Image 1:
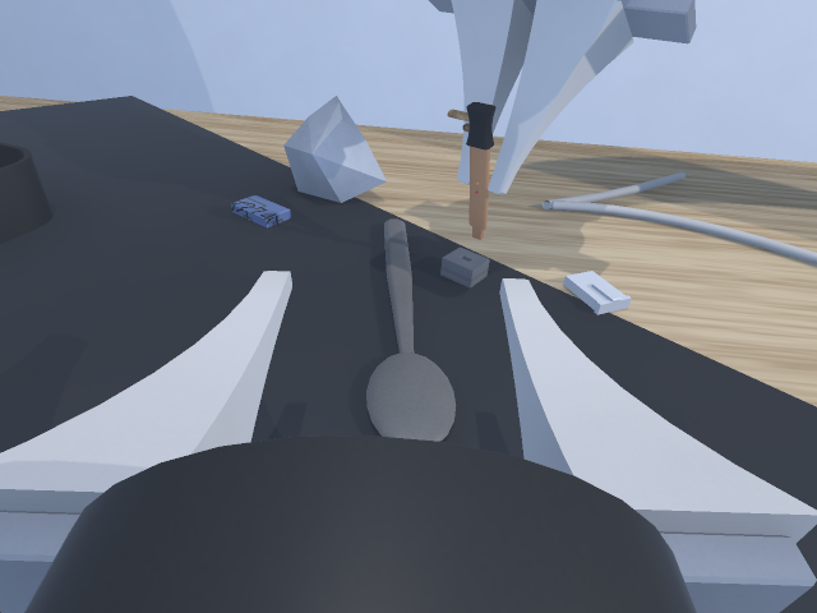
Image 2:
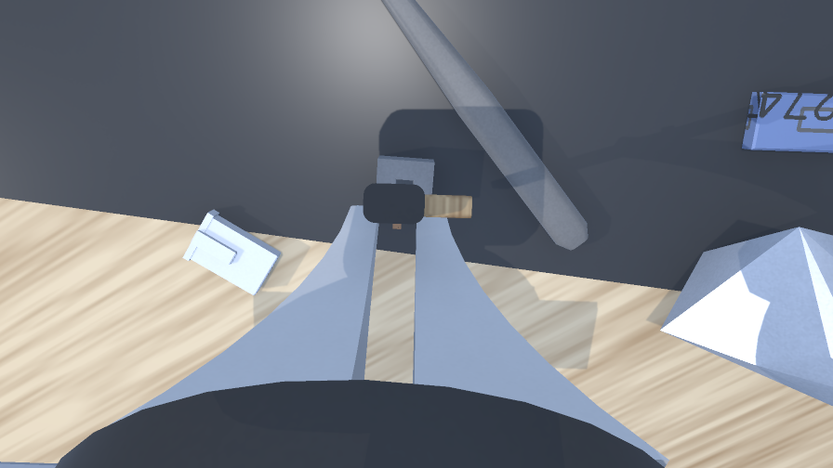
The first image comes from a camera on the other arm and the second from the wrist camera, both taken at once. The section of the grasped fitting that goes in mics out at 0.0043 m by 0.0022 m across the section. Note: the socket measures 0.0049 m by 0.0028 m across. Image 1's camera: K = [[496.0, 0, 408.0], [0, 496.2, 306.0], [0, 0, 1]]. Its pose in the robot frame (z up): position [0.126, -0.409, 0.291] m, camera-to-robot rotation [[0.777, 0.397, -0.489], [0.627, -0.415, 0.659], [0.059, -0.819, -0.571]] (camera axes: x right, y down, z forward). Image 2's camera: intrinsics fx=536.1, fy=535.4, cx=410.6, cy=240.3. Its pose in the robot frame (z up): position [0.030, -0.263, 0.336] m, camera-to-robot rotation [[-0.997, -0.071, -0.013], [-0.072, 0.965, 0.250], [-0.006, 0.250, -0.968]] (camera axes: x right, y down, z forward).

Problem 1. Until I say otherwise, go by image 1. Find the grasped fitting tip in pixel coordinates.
(477, 237)
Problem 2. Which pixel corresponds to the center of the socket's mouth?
(466, 258)
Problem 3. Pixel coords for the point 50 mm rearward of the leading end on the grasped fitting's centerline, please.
(480, 128)
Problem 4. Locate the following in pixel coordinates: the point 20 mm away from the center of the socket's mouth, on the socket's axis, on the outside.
(472, 216)
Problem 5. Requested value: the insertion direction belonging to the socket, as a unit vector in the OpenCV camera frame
[-0.06, 0.82, 0.57]
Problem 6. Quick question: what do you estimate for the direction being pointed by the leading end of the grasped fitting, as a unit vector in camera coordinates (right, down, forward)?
[0.08, 0.70, 0.71]
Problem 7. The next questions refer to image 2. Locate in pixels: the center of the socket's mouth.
(404, 185)
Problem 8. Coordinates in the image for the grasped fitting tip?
(399, 212)
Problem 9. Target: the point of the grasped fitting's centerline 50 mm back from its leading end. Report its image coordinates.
(395, 205)
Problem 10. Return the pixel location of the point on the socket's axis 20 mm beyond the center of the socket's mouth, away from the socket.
(403, 197)
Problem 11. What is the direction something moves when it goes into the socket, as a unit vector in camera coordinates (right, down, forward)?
[0.01, -0.25, 0.97]
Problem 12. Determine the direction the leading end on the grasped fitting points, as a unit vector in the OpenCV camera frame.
[-0.01, -0.03, 1.00]
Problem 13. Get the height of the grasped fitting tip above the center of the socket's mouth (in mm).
8.3 mm
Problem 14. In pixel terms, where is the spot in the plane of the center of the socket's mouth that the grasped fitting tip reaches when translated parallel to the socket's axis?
(400, 206)
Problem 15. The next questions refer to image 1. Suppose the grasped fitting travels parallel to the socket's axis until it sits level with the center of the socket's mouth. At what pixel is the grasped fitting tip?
(475, 254)
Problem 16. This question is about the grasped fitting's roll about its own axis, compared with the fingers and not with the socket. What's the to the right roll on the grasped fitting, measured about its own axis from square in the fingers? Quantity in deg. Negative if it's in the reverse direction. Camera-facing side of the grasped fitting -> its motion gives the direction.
0.1
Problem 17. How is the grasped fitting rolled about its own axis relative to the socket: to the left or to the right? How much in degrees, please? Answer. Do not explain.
right, 2.4 degrees
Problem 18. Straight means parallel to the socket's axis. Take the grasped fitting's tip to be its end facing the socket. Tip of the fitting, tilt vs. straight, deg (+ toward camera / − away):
-11.4°
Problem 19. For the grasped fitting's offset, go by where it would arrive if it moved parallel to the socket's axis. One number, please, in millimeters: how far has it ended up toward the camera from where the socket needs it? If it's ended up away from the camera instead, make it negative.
-5.1 mm
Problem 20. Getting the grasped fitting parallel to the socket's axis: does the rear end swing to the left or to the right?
right
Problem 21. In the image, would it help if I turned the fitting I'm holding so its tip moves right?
No
